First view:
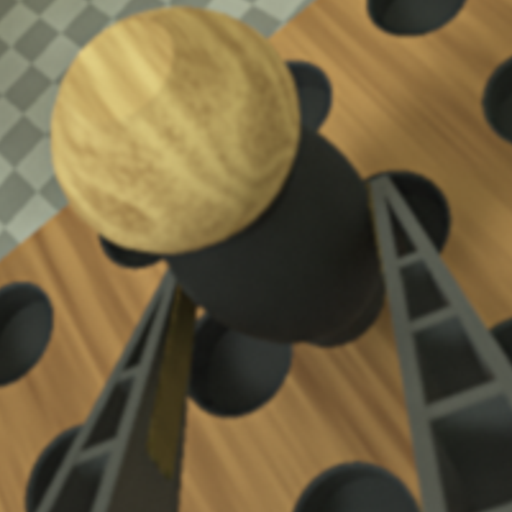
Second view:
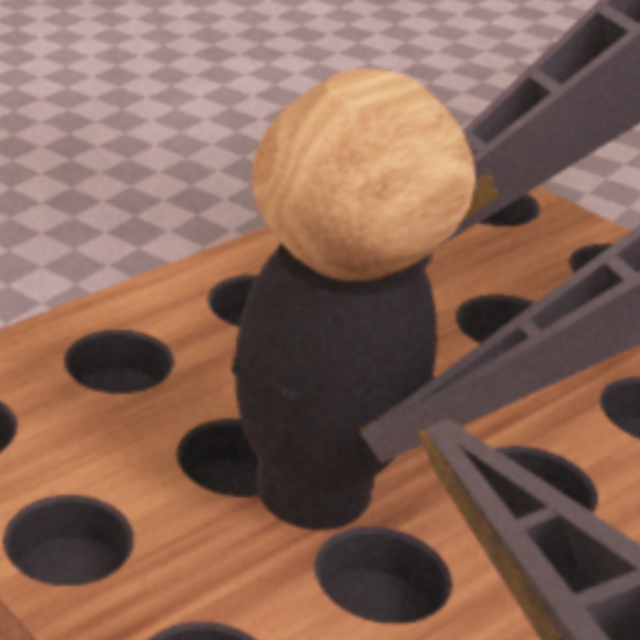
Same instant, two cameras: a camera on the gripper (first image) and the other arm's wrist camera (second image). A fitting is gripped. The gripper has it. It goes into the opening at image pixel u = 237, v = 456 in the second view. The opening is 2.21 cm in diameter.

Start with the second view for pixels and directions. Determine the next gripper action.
Move the fitting 15.1 mm left and 8.9 mm farther from the camera. Then guide it straight in.
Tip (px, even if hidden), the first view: (333, 294)
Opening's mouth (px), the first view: (390, 224)
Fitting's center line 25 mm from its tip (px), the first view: (286, 244)
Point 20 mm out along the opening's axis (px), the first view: (360, 179)
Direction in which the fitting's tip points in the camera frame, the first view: [0.37, 0.49, 0.79]
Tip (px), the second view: (312, 493)
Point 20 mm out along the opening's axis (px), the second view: (245, 373)
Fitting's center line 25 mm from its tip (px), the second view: (329, 386)
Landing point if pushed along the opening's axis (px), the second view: (312, 496)
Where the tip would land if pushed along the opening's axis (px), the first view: (334, 295)

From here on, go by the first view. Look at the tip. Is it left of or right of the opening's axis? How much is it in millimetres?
11.9 mm left
